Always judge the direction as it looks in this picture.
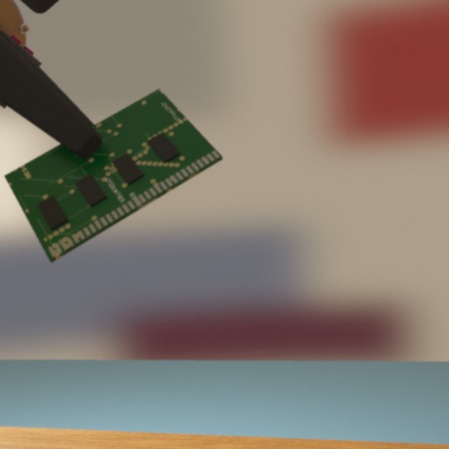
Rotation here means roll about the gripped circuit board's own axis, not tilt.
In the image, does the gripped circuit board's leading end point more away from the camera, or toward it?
toward
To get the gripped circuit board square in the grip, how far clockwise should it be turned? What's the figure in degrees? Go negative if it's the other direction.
-19
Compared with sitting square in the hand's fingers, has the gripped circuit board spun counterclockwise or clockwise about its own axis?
clockwise
